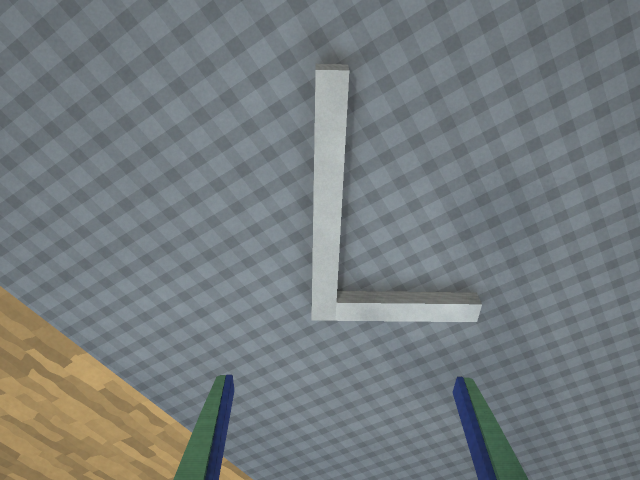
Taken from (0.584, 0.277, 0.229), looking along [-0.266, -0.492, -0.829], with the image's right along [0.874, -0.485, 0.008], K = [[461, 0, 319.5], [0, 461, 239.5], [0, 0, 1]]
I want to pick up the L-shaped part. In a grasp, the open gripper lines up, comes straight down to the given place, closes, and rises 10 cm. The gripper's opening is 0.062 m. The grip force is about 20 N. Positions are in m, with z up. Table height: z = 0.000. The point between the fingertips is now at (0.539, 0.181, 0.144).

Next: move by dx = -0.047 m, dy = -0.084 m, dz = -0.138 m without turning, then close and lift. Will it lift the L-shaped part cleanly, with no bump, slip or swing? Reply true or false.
false

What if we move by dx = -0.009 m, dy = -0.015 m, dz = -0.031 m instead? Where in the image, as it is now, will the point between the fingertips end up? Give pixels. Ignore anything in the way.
(337, 343)

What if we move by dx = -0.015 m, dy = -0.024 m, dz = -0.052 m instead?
(330, 324)

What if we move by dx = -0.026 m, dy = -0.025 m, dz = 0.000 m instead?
(309, 452)

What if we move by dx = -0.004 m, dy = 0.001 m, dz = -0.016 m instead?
(329, 342)
